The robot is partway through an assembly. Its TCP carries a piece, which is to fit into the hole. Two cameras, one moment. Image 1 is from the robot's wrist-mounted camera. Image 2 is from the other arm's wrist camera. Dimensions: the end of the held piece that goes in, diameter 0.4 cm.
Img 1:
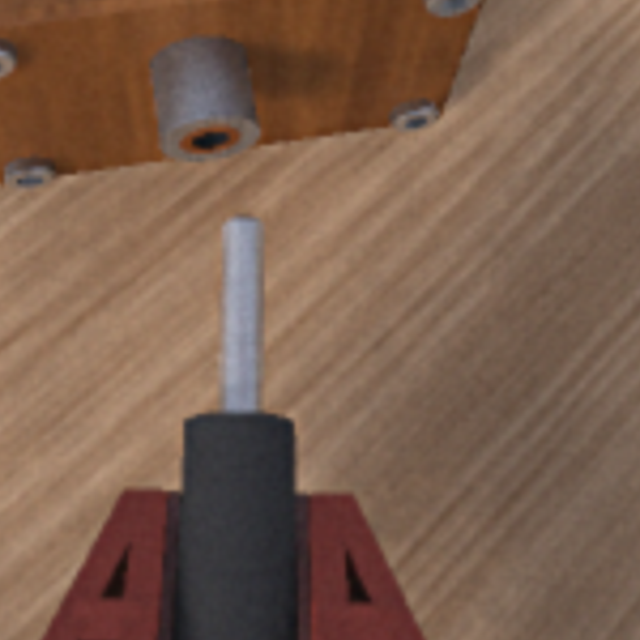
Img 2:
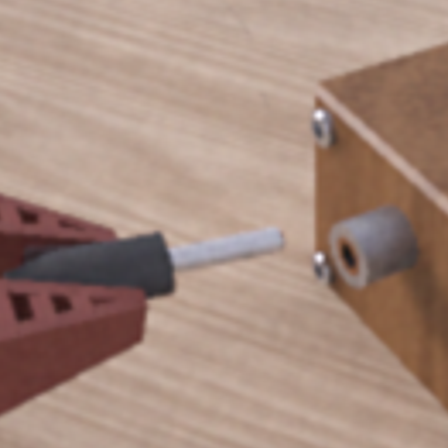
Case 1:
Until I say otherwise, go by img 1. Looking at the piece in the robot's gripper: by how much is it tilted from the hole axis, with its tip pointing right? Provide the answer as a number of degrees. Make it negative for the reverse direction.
10
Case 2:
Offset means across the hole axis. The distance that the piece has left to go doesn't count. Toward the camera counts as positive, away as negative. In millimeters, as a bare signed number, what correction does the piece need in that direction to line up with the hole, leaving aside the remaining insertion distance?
-9.6
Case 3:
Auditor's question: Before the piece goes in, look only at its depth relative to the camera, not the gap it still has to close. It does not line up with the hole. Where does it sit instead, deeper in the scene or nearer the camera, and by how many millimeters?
Nearer the camera, 9.6 mm
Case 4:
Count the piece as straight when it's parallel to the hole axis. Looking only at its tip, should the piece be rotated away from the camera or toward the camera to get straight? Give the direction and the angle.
Toward the camera, 2°
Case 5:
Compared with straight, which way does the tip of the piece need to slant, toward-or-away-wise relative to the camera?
Toward the camera
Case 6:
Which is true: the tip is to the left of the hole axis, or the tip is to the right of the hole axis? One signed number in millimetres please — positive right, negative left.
2.1
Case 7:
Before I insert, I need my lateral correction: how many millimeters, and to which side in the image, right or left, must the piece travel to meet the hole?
2.1 mm, left
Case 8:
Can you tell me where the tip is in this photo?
[243, 220]
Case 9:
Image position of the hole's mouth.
[210, 139]
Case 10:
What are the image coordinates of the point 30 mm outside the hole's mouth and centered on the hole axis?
[255, 433]
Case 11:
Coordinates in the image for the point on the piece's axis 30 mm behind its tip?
[236, 589]
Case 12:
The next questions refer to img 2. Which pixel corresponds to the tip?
[281, 238]
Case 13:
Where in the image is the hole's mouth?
[348, 256]
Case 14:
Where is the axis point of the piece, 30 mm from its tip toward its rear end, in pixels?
[84, 279]
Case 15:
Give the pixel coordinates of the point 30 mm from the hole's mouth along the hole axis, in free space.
[182, 319]
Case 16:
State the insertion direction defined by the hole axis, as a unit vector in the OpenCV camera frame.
[0.81, -0.36, 0.46]
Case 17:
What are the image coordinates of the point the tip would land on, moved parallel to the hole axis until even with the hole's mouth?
[354, 212]
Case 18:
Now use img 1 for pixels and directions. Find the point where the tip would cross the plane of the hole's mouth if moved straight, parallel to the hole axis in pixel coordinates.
[223, 98]
